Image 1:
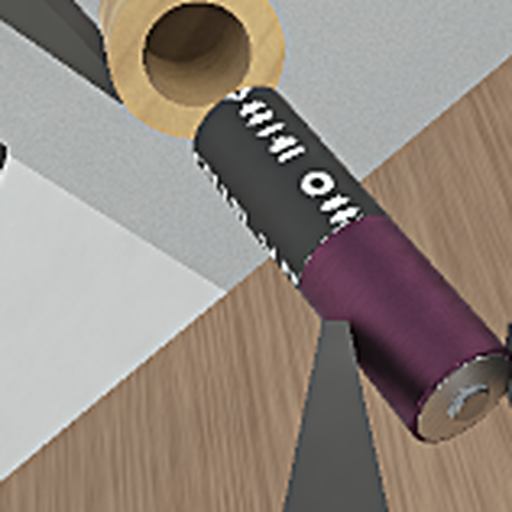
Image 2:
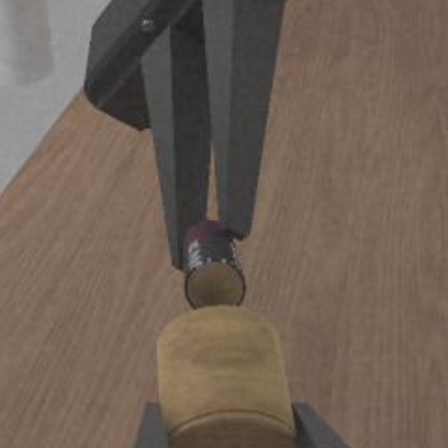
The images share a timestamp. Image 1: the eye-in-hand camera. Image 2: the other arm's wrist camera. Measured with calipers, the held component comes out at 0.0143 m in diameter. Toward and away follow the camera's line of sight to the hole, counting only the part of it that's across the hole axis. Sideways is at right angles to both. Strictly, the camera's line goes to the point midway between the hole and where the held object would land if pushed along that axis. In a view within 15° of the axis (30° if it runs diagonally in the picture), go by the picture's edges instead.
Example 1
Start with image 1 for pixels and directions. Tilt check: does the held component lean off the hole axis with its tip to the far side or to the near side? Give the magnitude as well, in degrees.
30° to the near side
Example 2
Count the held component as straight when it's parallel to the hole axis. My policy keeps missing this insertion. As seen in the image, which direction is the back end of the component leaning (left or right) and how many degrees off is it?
Right, 13 degrees
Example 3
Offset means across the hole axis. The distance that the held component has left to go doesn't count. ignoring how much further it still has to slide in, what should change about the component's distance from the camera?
make it closer
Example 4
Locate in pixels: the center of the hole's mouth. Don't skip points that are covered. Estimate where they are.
x=197, y=54
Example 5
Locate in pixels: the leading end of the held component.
x=238, y=128
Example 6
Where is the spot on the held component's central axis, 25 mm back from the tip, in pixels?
x=341, y=251
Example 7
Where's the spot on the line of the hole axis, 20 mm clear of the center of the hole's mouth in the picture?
x=214, y=95
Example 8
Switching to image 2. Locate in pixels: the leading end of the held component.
x=215, y=288
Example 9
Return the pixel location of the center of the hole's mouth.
x=217, y=346
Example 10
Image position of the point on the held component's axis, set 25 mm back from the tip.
x=211, y=263
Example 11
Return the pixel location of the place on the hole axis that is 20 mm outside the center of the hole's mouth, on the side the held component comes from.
x=209, y=277
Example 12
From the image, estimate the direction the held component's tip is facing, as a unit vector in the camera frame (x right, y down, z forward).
[-0.10, 0.24, -0.97]
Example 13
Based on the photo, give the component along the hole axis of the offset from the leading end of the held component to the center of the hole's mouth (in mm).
21.2
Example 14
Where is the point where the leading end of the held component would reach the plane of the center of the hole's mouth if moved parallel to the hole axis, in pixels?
x=223, y=360
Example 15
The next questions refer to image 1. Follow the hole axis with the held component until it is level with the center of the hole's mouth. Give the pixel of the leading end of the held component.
x=217, y=81
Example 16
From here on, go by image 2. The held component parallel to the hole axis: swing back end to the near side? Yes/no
Yes
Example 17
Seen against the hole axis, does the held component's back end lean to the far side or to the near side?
Far side
